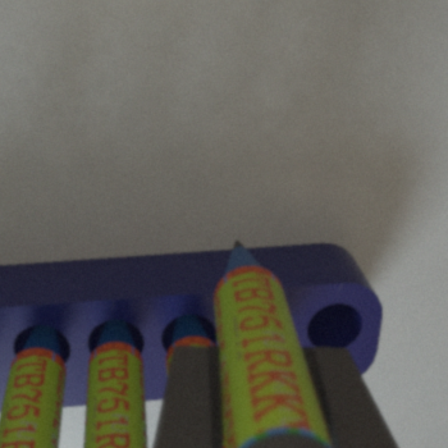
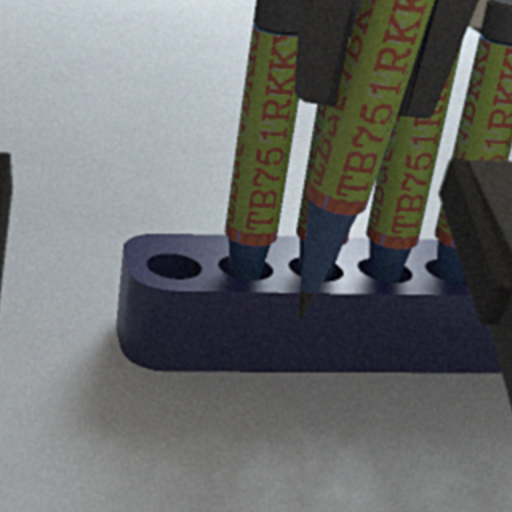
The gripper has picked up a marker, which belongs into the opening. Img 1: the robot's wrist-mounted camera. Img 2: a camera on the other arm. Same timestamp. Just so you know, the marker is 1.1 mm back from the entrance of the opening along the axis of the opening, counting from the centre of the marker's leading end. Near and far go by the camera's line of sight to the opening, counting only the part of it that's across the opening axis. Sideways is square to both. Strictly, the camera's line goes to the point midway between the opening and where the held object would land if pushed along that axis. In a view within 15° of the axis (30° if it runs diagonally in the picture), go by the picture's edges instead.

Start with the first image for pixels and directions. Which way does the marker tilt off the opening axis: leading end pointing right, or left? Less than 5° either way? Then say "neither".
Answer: neither

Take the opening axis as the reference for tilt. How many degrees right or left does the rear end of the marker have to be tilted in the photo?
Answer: 1.8° right.

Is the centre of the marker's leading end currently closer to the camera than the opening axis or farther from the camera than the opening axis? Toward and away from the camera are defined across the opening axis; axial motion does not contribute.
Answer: Closer

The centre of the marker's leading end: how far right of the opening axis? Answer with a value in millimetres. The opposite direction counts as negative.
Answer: -14

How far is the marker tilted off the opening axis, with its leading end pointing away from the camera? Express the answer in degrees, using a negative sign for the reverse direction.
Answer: +6.8

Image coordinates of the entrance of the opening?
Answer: (334, 327)

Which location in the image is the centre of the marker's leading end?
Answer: (237, 242)

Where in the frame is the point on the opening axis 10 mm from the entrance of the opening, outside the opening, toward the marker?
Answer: (344, 348)

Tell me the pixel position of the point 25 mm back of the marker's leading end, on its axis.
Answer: (245, 283)

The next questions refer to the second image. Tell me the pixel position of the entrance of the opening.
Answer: (174, 266)

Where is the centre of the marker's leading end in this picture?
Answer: (300, 316)

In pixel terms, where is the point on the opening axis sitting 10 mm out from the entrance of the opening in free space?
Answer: (178, 231)

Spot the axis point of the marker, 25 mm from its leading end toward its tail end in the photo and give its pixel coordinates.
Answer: (327, 227)

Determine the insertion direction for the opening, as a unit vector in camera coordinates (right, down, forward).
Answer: [-0.08, 0.92, 0.39]

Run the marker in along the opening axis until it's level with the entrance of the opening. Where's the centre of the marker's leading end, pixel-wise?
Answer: (299, 320)

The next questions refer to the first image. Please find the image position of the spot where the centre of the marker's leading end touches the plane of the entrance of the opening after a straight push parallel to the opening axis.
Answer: (236, 240)

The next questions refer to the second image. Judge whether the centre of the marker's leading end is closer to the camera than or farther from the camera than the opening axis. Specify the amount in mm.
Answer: 18 mm closer

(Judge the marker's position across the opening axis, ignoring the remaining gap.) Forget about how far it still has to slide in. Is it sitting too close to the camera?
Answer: Yes
